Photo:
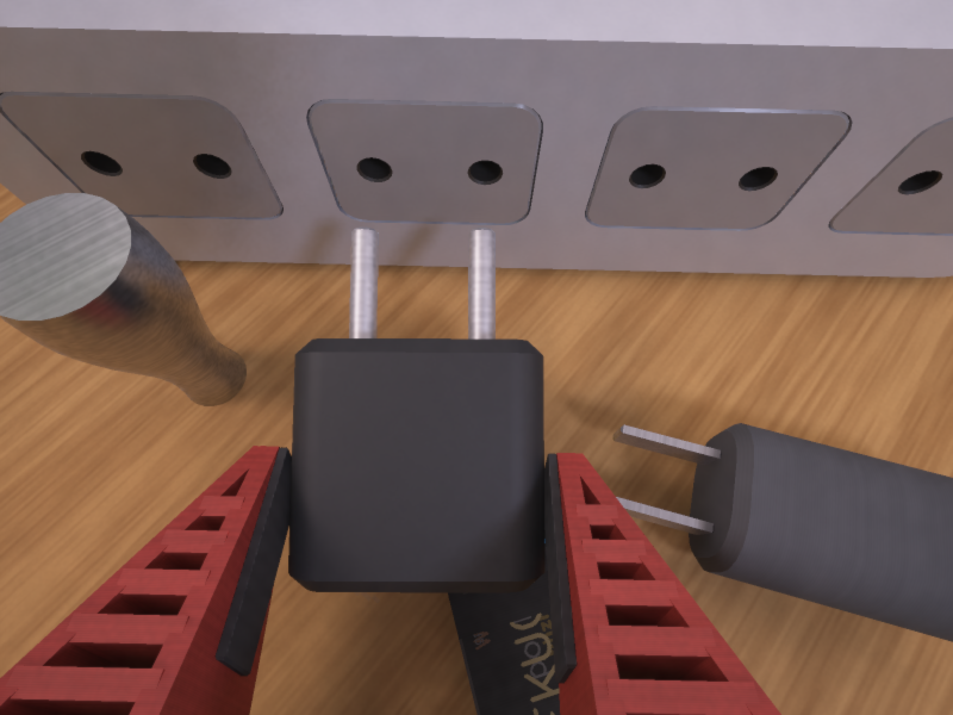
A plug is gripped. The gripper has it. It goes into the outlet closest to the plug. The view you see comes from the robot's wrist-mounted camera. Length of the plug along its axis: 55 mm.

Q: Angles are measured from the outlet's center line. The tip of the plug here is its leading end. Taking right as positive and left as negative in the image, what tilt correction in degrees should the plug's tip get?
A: 3°

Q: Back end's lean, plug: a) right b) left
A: a

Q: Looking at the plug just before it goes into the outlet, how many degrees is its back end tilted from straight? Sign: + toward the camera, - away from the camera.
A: -17°
